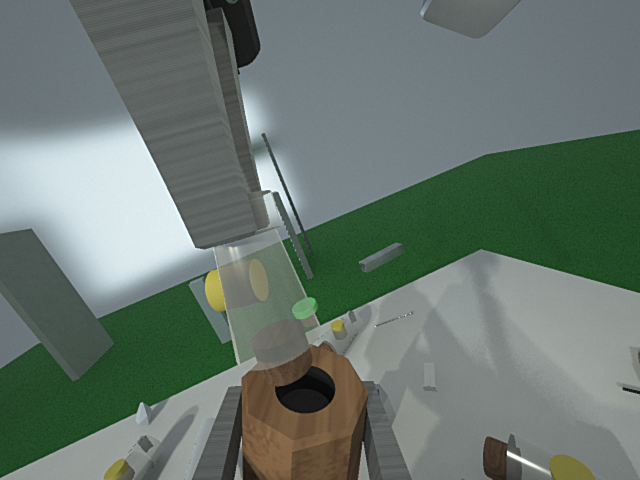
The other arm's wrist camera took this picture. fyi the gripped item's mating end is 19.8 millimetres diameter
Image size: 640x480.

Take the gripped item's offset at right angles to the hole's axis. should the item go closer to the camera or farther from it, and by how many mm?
closer to the camera, 3.6 mm
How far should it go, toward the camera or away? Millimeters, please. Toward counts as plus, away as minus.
+3.6 mm
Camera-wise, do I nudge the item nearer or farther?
nearer
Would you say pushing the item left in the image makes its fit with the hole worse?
Yes
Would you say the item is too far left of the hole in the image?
Yes
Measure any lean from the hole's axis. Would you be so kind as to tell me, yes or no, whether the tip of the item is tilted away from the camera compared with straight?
No
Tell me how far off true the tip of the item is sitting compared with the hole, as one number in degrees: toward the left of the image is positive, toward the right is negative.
-19°
